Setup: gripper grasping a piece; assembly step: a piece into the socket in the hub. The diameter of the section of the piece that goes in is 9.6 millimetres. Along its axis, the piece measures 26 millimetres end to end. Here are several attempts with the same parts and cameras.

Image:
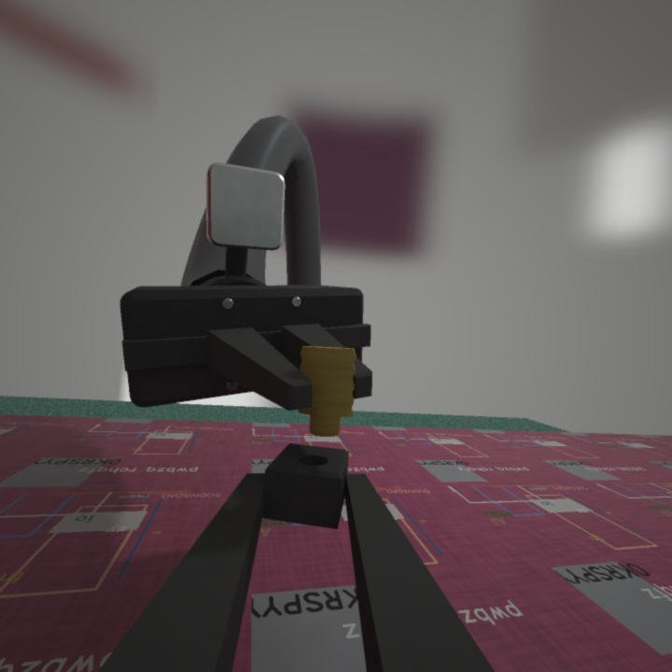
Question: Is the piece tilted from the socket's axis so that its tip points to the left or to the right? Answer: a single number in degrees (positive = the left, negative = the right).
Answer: -2
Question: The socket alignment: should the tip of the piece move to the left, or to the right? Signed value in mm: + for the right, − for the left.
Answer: -3.2
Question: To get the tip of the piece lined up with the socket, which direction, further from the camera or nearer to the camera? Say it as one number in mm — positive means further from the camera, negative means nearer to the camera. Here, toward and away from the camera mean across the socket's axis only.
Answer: +6.6
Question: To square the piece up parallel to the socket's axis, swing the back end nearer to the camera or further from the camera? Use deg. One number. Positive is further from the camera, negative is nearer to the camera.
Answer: +2
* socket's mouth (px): [312, 459]
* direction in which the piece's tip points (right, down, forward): [-0.04, 1.00, 0.01]
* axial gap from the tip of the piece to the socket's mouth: 11.0 mm

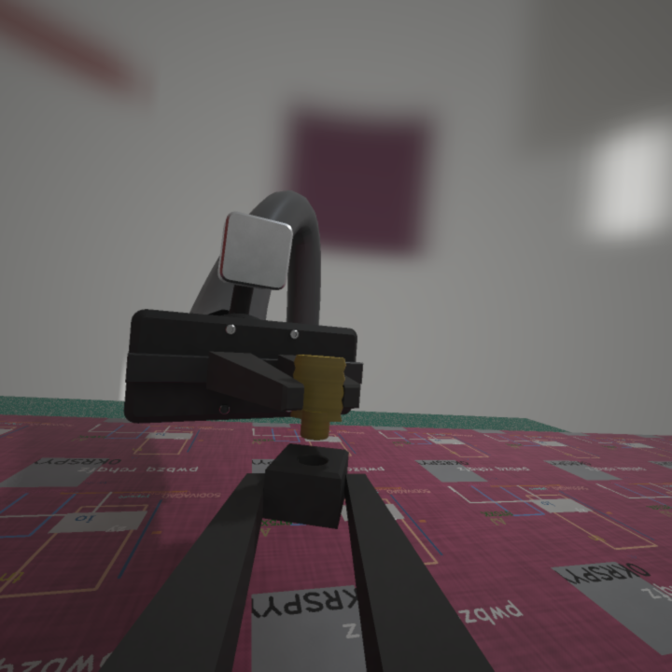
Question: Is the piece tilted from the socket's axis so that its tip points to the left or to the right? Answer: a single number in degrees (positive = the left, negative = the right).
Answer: 0
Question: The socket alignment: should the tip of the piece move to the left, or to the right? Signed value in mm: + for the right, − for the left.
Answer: 0.0
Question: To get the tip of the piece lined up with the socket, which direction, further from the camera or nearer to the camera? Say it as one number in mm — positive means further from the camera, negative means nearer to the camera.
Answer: 0.0
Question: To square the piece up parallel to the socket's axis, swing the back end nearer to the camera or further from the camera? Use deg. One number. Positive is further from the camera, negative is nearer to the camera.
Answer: 0
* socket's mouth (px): [312, 459]
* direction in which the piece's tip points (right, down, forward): [-0.07, 1.00, -0.02]
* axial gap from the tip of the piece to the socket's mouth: 7.7 mm

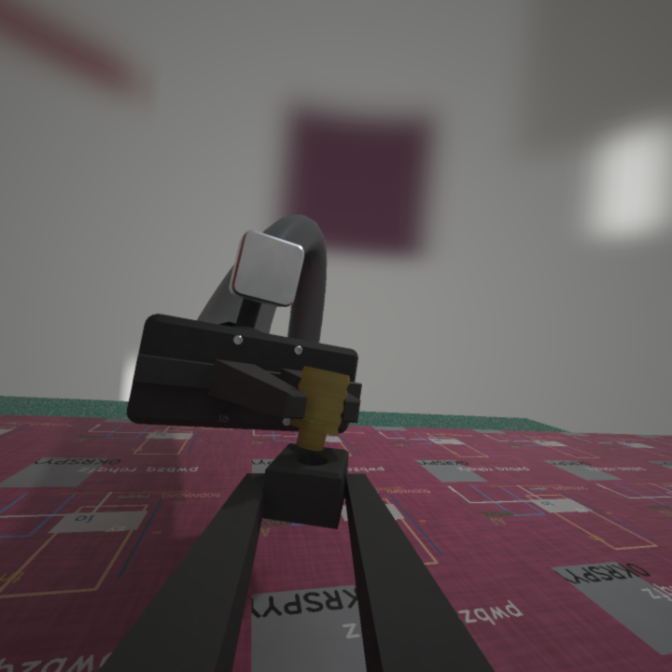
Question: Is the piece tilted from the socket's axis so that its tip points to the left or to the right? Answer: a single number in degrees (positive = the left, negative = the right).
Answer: +9
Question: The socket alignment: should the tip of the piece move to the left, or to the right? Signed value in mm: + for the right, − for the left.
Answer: +1.4
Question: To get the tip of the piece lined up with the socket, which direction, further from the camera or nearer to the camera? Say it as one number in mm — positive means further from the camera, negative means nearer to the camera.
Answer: -3.3
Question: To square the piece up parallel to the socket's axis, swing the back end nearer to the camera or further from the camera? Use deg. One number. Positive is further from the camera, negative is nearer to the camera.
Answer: -8
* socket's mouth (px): [312, 459]
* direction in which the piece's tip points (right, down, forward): [-0.22, 0.96, -0.15]
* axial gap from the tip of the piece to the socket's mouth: 3.0 mm

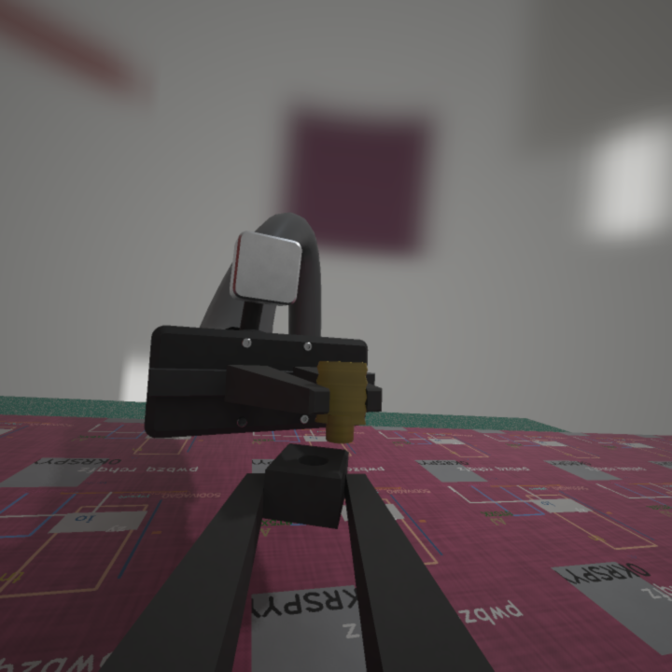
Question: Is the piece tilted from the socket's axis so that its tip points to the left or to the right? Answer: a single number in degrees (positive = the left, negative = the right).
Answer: -2
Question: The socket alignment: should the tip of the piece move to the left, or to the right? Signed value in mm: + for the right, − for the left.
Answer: -8.5
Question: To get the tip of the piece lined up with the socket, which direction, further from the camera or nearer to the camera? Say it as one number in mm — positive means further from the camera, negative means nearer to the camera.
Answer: -2.5
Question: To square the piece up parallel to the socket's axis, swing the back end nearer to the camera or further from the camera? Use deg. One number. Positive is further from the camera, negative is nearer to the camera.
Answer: -3
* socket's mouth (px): [312, 459]
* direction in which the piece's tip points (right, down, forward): [-0.04, 1.00, -0.07]
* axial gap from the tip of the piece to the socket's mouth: 6.2 mm

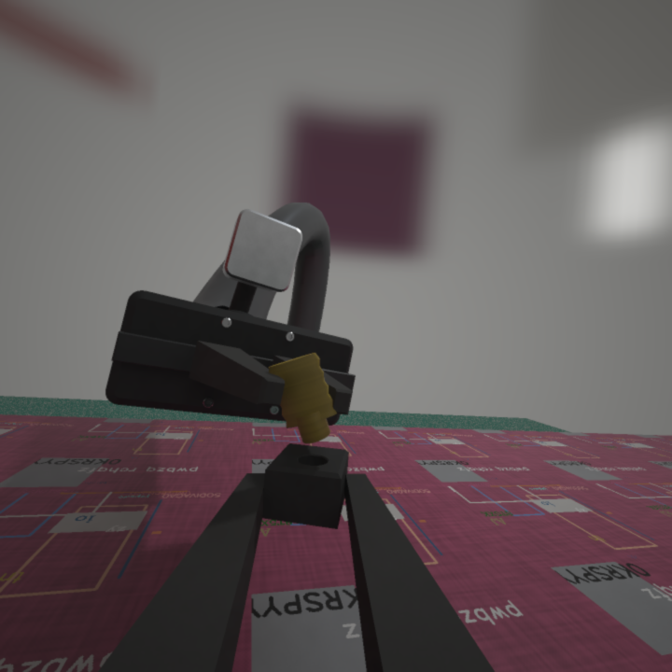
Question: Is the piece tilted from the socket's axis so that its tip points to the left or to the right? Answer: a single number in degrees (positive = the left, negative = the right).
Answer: -22
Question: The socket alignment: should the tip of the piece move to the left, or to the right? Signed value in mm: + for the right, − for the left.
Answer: -0.8
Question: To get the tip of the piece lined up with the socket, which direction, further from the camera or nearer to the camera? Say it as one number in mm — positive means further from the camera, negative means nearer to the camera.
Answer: +2.2
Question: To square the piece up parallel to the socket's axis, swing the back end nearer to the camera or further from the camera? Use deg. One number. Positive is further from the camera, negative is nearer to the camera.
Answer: +2
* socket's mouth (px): [312, 459]
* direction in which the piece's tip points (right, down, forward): [0.30, 0.95, 0.03]
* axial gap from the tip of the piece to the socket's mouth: 8.0 mm

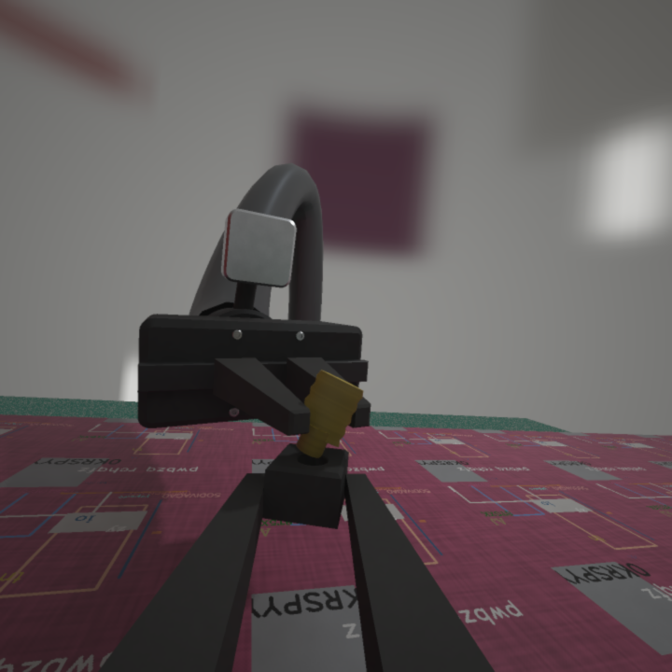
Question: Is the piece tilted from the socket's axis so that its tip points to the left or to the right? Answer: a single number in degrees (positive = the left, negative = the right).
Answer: +22
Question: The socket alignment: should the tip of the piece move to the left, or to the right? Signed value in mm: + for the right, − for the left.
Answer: +1.7
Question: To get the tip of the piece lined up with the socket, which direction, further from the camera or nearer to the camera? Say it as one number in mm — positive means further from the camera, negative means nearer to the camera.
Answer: -3.3
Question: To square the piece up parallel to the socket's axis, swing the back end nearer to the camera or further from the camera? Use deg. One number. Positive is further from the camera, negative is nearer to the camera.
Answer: 0
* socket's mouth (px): [312, 459]
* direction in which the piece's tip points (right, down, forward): [-0.43, 0.90, -0.04]
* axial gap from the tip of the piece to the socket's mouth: 1.8 mm

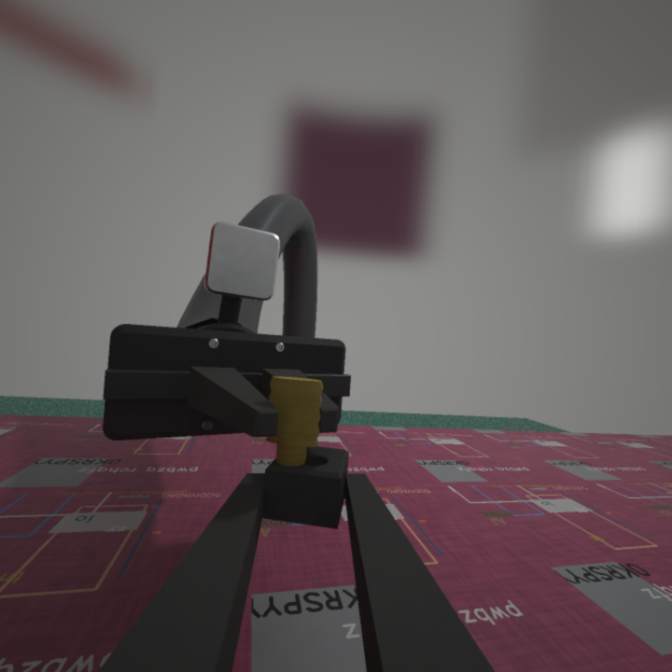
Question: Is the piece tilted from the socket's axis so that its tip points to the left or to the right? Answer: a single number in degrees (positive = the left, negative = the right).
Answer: 0
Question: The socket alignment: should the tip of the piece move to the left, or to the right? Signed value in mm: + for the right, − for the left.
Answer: +7.1
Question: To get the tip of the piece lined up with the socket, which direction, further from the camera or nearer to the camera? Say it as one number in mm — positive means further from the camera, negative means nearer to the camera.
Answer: +2.5
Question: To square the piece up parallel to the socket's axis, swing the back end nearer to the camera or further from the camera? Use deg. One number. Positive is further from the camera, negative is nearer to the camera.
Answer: 0
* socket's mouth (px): [312, 459]
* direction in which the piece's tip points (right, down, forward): [-0.07, 1.00, -0.02]
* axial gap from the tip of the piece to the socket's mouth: 0.1 mm

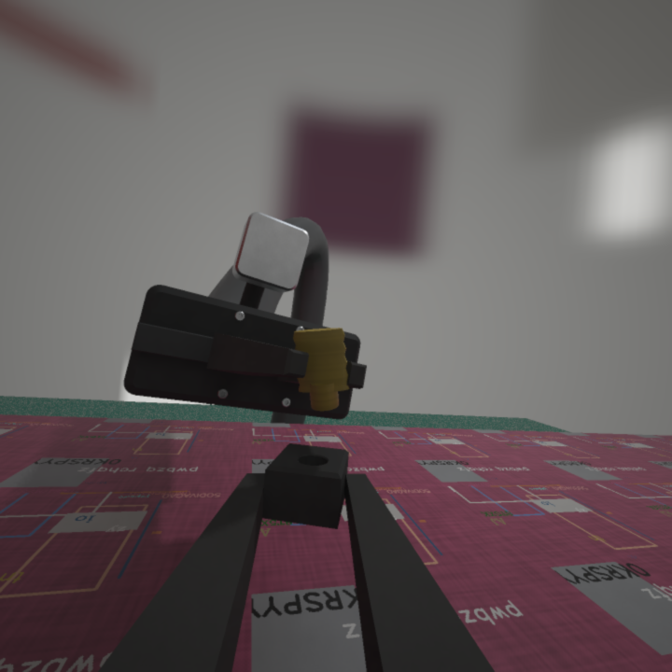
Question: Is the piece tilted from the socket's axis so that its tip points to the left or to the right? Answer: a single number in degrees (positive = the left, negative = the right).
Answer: -9
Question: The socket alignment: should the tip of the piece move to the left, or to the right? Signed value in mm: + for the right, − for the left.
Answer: -2.9
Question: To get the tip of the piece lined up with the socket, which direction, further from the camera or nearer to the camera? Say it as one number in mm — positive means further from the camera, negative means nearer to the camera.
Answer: -3.8
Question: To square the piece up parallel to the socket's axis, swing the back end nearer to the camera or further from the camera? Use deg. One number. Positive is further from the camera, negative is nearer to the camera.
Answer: +9
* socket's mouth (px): [312, 459]
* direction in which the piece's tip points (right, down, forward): [0.08, 0.99, 0.14]
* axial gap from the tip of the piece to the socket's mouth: 17.1 mm
